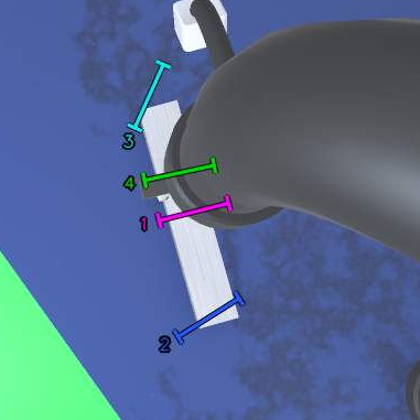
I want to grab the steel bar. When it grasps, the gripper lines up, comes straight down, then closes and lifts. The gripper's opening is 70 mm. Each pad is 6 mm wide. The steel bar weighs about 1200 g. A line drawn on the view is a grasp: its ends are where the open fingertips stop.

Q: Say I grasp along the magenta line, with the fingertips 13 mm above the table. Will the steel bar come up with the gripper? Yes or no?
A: Yes
